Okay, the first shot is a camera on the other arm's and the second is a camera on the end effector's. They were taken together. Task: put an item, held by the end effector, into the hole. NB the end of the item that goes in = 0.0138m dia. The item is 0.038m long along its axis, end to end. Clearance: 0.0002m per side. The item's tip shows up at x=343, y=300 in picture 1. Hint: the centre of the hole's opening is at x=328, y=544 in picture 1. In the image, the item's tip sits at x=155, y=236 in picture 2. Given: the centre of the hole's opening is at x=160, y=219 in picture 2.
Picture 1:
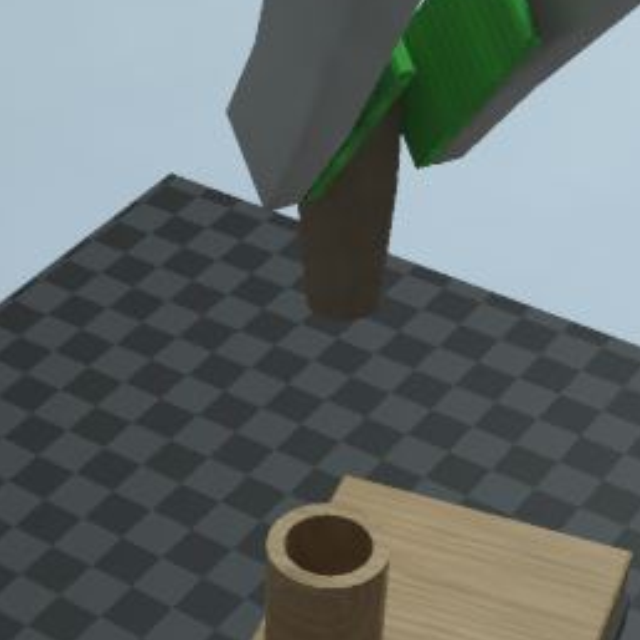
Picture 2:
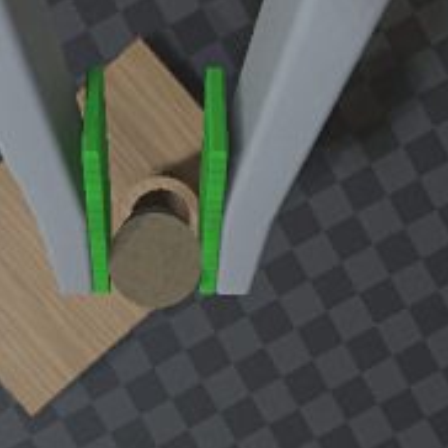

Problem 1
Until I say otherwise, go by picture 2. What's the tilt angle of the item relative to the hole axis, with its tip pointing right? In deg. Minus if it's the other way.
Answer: 0
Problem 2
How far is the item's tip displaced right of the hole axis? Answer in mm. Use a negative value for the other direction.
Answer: -1
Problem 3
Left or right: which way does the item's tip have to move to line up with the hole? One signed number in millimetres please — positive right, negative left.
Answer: 1
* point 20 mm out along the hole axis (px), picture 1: x=333, y=448
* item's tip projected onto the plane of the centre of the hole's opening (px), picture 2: x=155, y=226
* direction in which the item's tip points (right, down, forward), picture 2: [0.00, -0.13, 0.99]
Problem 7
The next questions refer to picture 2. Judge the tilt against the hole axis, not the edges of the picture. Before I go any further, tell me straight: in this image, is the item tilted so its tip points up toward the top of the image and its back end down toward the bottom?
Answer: Yes
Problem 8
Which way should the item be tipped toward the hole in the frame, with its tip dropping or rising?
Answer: dropping
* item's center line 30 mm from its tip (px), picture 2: x=155, y=254
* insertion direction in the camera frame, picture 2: [0.00, -0.08, 1.00]
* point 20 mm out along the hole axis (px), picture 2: x=160, y=222
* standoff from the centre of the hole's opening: 46 mm
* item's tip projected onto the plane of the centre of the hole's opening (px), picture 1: x=330, y=536
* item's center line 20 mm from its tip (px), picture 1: x=346, y=176
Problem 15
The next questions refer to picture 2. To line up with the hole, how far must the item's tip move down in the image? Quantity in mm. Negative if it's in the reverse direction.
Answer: -2
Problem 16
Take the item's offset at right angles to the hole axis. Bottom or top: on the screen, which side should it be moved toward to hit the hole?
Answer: top
